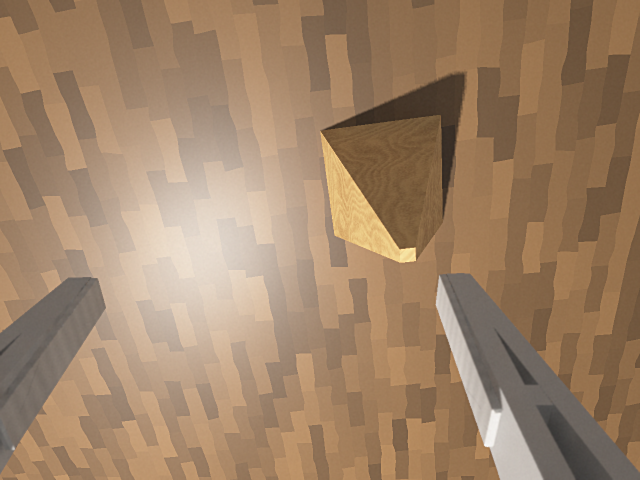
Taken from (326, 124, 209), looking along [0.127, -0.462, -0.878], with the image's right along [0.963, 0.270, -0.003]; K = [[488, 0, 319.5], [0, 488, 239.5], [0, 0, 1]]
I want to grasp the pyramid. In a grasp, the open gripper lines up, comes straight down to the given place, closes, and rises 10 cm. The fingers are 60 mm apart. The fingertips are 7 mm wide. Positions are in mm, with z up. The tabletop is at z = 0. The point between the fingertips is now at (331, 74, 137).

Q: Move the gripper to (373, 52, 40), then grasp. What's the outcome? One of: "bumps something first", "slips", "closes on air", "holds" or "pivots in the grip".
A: holds

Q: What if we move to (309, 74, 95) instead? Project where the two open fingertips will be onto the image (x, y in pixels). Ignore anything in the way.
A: (80, 176) and (320, 173)

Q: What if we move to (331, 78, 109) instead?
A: (152, 206) and (417, 202)

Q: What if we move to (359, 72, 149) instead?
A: (244, 374) and (603, 371)

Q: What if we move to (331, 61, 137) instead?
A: (98, 345) and (411, 342)

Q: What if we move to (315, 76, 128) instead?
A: (40, 238) and (354, 234)

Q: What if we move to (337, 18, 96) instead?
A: (164, 363) and (358, 361)

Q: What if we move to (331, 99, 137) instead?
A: (113, 161) and (500, 156)

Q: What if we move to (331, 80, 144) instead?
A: (88, 286) and (460, 282)
